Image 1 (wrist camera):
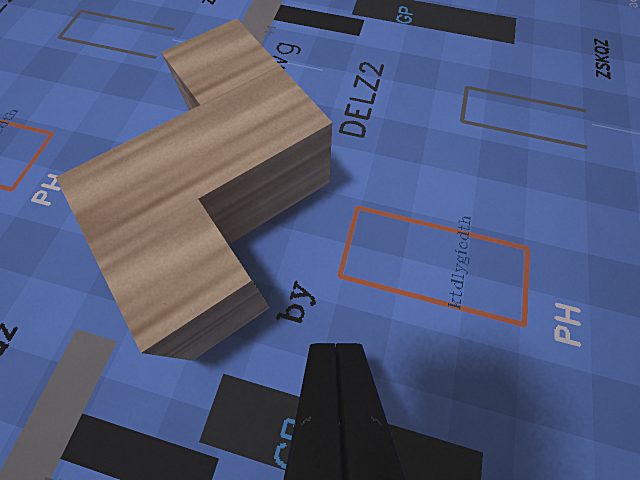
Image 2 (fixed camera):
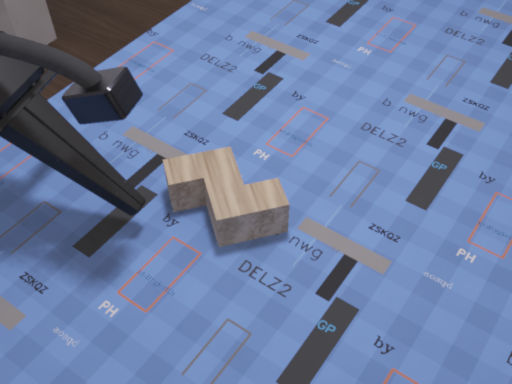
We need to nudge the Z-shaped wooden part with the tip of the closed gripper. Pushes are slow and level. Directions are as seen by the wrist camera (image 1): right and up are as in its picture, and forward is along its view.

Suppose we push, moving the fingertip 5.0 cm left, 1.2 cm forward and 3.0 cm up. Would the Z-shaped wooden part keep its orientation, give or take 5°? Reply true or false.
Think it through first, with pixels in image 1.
The push goes from (335, 358) to (159, 240).
In image 1, it goes mostly left.
The center of mass is at (215, 180). Projected to the push's height, it's at (212, 173).
The push's line passes below the center of mass.
Pushing left, below the center of mass, turns it clockwise.
Answer: false

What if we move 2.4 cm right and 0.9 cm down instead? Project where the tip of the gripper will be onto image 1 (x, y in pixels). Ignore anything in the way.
(429, 393)

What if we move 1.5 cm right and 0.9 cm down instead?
(394, 393)
